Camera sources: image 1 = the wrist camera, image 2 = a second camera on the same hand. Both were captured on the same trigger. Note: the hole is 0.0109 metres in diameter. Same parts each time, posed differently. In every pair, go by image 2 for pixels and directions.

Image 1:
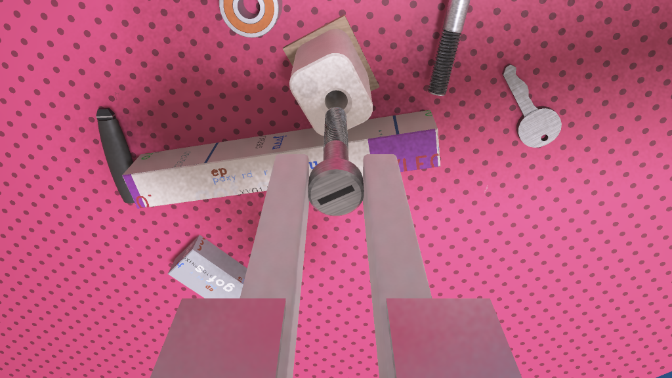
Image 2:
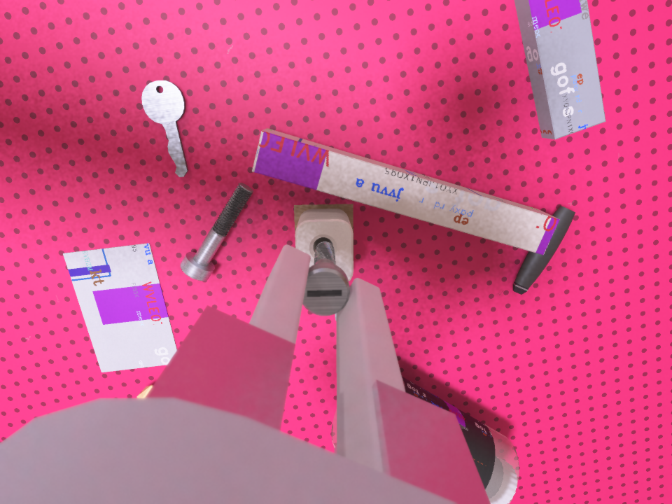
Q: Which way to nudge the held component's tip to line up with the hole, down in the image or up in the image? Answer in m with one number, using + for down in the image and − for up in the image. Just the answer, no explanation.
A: 0.001
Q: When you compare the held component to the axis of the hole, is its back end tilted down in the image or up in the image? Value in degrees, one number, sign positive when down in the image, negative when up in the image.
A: 1
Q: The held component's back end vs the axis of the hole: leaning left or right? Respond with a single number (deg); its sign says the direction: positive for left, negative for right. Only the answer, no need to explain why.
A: 0
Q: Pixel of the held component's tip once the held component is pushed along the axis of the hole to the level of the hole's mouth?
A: (324, 245)

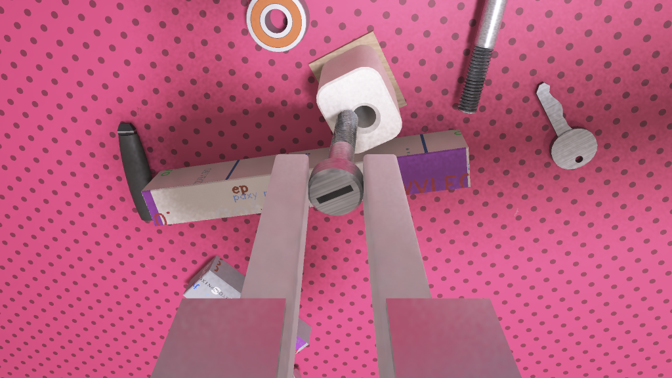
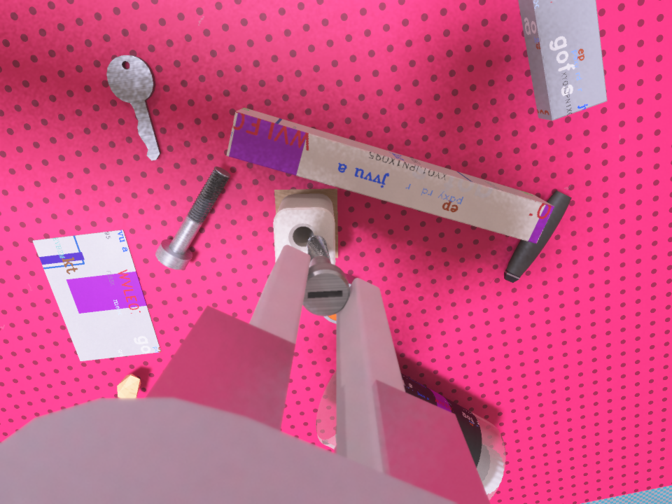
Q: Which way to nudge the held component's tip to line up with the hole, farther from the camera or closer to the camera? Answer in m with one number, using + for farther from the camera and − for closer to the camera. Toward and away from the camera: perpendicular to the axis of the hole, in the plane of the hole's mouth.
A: -0.002
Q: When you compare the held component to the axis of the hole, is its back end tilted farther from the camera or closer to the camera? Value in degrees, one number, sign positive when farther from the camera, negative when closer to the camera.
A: 0
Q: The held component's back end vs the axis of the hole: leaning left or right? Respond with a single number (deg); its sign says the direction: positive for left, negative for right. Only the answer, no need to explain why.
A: -4
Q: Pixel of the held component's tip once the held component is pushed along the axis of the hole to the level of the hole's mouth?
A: (316, 243)
